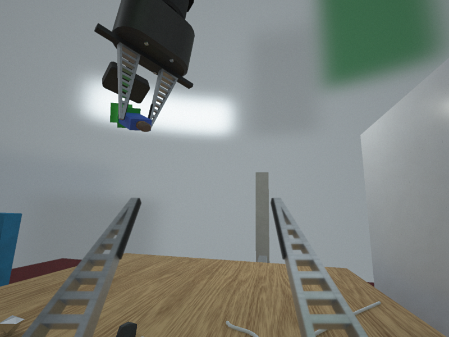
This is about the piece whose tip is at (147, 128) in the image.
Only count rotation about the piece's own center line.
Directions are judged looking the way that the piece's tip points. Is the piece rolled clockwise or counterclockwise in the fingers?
Clockwise
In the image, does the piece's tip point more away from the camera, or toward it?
Toward
